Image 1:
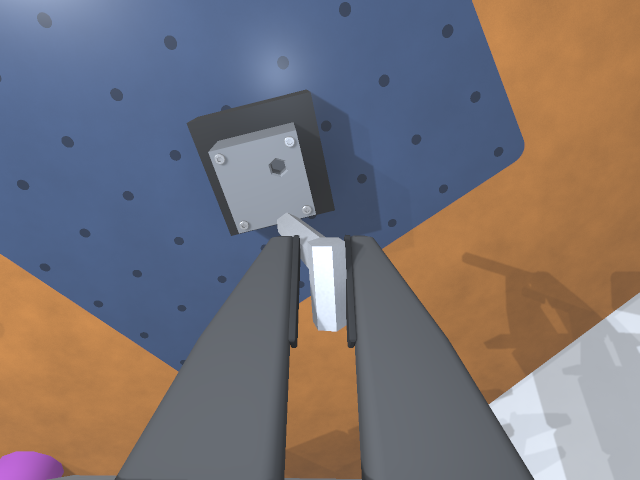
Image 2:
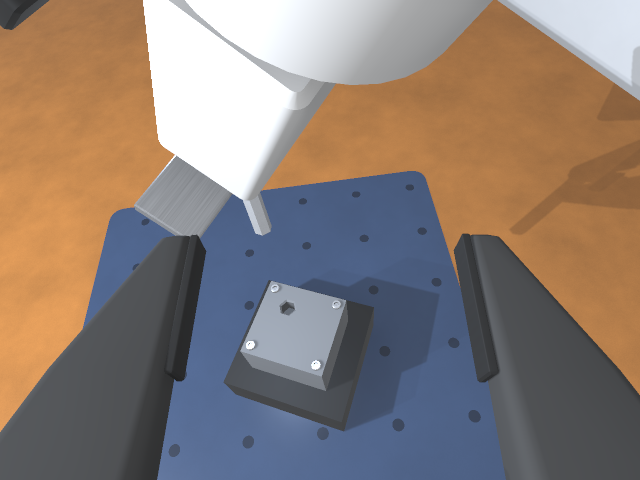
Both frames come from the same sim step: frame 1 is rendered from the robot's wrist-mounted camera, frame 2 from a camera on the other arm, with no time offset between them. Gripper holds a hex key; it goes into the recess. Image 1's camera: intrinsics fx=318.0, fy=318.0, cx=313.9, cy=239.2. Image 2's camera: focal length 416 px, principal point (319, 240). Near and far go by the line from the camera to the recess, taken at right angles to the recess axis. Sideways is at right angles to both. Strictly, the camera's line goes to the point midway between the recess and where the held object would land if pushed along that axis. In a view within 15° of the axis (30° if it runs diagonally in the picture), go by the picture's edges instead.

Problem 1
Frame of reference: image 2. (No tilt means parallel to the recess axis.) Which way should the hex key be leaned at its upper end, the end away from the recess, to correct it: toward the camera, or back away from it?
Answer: Toward the camera

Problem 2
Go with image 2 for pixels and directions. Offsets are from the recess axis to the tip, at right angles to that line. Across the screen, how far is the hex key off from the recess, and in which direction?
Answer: 2.1 mm to the right

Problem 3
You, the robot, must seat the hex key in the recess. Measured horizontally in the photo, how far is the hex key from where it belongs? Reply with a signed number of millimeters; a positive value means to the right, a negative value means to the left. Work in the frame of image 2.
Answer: +2.1 mm

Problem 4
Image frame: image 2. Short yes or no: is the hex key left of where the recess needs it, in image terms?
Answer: No

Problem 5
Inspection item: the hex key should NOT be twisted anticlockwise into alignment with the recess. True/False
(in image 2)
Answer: False

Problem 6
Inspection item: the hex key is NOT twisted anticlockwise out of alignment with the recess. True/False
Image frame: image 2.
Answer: True

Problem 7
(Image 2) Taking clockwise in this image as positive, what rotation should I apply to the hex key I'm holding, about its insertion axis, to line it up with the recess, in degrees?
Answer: -11°

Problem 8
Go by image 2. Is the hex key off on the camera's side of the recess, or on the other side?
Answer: the other side

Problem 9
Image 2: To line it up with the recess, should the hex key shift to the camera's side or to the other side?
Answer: the camera's side

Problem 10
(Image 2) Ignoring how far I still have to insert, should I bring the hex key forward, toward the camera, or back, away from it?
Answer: I should bring it forward.
